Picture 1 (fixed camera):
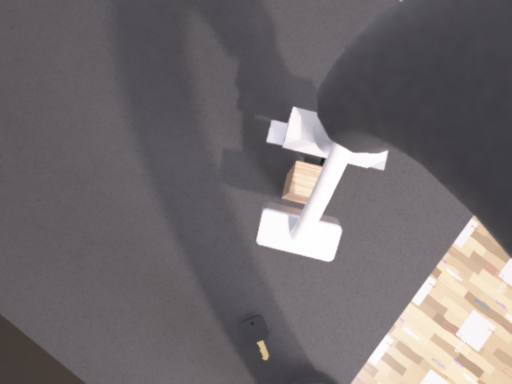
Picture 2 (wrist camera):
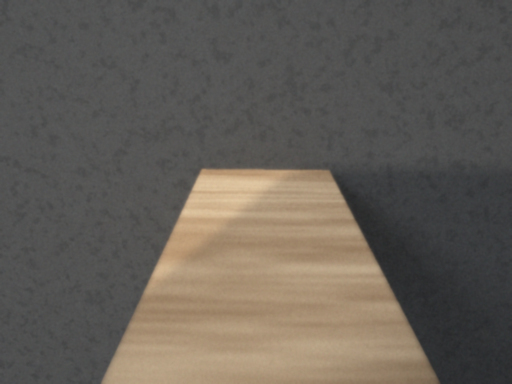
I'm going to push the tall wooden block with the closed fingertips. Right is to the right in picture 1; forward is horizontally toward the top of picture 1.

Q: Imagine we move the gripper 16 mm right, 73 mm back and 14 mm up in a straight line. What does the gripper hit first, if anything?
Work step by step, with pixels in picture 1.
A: Path of the gripper's tip: (314, 158) to (331, 223)
Height above the table: 10 mm to 24 mm
After 1 mm, a finger hits the tall wooden block at (303, 165).
Answer: The tall wooden block
